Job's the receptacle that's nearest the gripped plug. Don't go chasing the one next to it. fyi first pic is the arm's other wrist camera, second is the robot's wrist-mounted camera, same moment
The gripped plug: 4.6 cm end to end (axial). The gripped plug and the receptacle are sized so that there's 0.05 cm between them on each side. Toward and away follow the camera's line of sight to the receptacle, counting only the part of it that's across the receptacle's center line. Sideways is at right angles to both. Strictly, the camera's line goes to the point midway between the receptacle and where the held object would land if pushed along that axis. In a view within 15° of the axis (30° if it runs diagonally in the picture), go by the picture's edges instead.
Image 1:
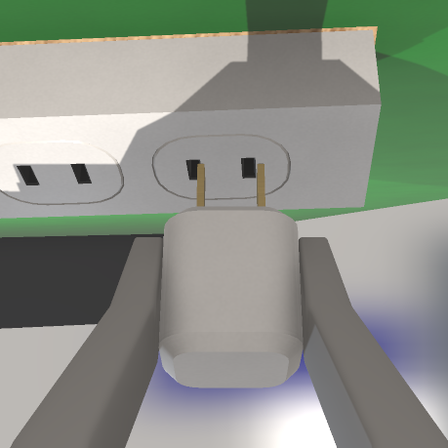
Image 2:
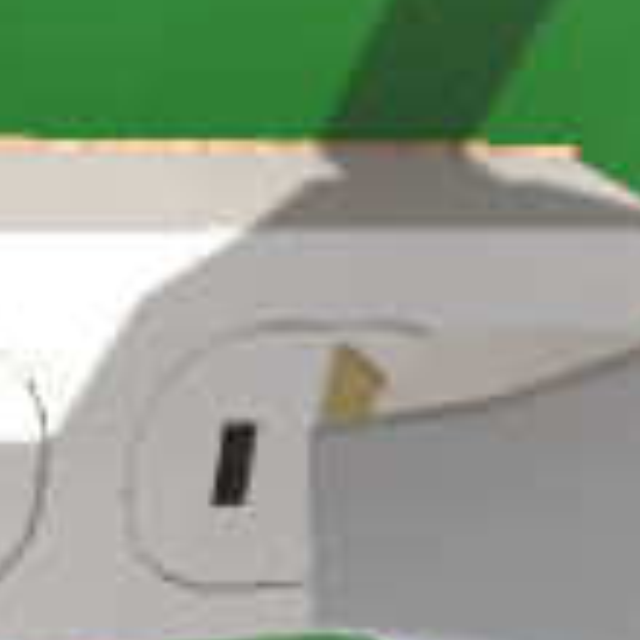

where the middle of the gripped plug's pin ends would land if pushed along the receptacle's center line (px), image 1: [230, 138]
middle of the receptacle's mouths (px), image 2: [301, 460]
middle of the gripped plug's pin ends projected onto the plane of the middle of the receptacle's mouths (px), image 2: [353, 337]
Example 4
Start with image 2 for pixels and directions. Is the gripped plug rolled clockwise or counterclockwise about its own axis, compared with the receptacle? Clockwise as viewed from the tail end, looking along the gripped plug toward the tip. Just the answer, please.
clockwise
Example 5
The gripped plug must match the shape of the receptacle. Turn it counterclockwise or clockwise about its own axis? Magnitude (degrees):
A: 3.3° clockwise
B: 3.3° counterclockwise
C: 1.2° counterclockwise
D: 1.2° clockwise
B
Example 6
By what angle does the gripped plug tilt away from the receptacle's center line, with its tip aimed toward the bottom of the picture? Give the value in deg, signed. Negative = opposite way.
0.0
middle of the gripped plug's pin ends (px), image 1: [230, 171]
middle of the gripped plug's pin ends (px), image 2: [402, 380]
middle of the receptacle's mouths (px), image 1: [221, 169]
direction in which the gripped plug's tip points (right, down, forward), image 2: [-0.33, -0.48, 0.82]
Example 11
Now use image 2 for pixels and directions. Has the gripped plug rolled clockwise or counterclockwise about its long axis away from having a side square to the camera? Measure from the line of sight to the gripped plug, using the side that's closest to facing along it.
counterclockwise
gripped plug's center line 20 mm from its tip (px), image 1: [230, 251]
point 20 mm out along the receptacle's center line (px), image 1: [221, 243]
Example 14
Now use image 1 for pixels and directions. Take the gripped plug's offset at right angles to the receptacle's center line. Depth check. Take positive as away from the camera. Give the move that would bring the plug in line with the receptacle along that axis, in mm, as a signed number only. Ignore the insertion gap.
+11.7
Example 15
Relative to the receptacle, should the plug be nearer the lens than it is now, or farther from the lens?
Farther
